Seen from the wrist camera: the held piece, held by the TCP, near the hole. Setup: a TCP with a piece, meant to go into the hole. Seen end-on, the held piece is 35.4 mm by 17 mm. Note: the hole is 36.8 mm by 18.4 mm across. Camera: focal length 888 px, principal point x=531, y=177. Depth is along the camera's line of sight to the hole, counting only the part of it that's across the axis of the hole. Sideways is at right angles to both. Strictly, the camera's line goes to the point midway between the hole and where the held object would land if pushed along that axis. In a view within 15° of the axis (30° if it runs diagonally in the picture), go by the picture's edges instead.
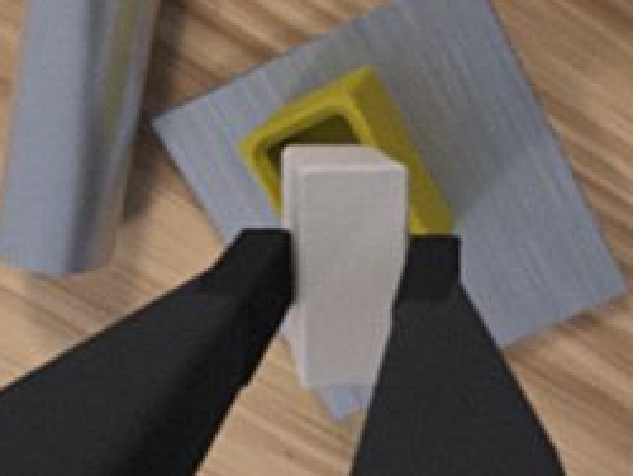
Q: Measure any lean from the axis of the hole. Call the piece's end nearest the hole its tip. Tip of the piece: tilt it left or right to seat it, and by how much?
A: Right by 12°

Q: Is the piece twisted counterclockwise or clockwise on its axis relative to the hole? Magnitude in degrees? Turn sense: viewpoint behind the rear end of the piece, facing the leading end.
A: clockwise, 28°

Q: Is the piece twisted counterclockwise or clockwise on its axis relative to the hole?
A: clockwise

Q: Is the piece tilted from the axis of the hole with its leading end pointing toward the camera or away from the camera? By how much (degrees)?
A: away, 16°

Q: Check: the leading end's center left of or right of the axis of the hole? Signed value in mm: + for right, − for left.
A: 0

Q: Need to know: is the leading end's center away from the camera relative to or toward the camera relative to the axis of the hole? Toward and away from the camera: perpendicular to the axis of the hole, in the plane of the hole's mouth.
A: away
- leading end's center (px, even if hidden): x=329, y=238
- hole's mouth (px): x=345, y=212
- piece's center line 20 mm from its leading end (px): x=344, y=260
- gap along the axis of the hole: 11 mm
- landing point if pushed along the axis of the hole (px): x=339, y=219
